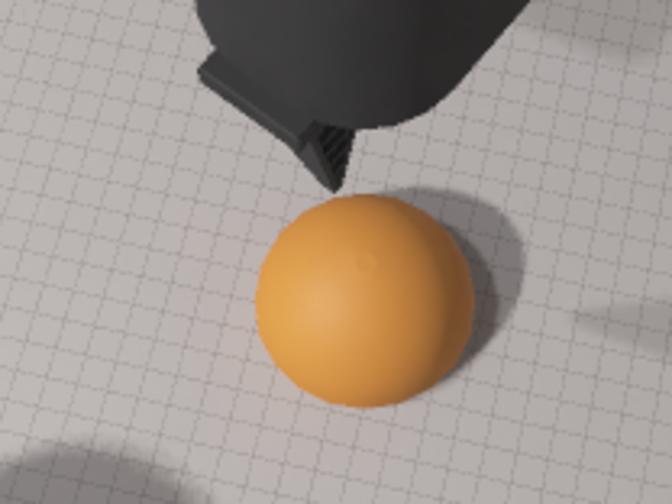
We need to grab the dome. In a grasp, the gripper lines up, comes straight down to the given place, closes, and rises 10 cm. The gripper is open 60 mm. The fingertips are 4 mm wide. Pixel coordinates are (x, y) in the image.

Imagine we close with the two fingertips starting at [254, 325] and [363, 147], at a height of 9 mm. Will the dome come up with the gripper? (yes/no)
no
